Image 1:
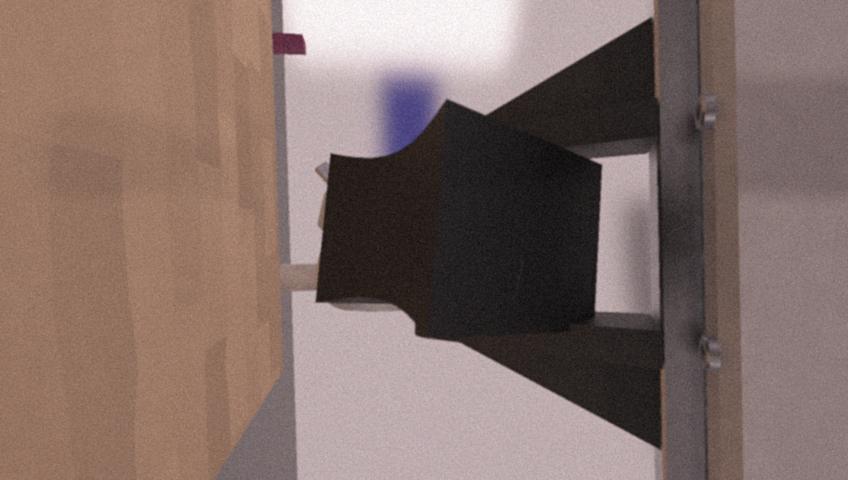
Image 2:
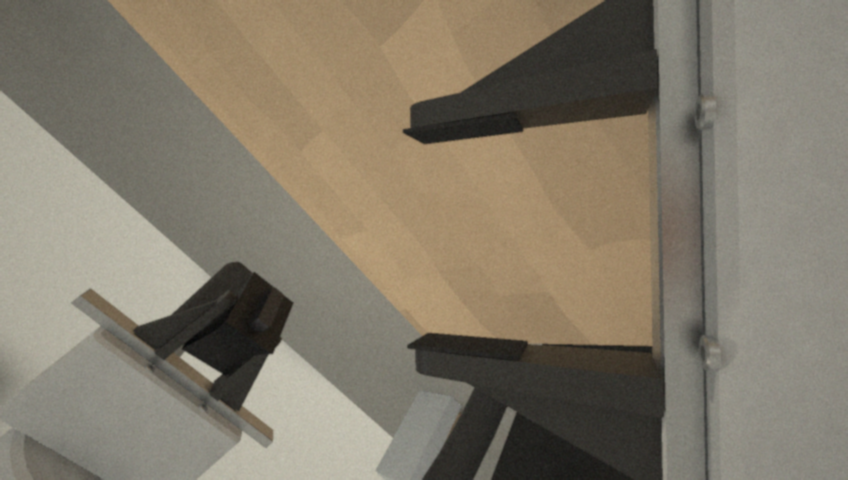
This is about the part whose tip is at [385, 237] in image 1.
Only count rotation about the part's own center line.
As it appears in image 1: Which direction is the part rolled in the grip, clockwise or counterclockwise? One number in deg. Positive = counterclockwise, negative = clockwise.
-7.4

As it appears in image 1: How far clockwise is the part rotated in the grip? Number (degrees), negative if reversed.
7.4

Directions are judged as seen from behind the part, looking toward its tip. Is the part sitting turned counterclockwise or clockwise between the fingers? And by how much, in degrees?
7.4 deg clockwise

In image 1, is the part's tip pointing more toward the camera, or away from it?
Away
